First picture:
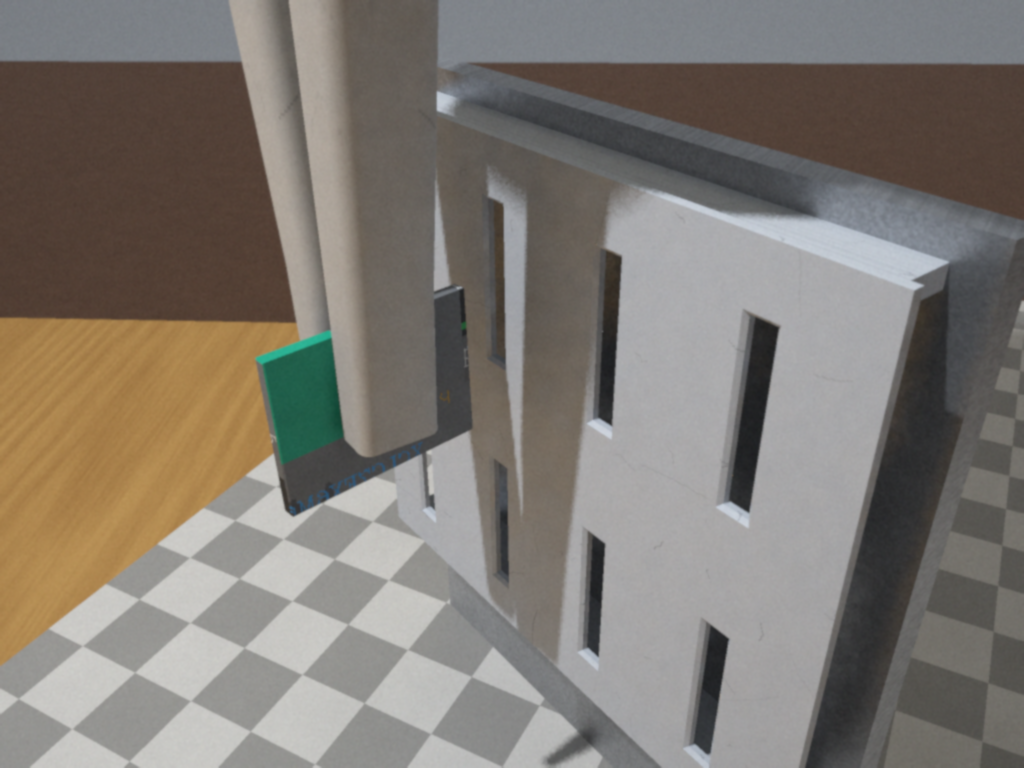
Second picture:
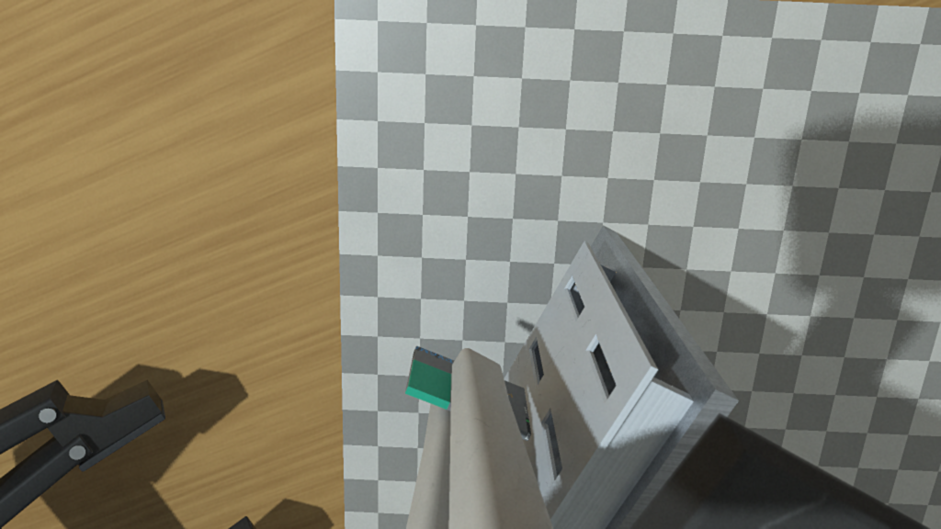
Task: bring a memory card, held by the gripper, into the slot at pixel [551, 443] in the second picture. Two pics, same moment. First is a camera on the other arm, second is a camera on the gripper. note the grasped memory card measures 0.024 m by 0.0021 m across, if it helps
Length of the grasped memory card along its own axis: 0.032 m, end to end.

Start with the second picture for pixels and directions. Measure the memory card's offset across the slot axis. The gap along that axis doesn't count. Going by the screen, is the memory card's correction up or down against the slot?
The correction is down on the screen.
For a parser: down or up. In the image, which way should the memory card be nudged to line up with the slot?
down
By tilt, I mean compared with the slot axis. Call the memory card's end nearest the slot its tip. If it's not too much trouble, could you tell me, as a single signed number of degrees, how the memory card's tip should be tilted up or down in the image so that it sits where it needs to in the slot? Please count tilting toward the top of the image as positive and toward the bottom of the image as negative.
-3.1°
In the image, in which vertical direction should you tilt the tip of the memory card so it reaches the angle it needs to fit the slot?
Down
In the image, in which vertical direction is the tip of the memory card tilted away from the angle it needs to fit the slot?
Up
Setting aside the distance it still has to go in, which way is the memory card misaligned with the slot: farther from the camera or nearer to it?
Farther
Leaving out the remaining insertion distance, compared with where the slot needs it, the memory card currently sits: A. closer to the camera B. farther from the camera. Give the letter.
B
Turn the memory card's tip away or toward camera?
away
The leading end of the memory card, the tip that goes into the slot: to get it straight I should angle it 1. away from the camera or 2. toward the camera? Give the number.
1
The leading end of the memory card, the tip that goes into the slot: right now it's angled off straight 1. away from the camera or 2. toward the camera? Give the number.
2
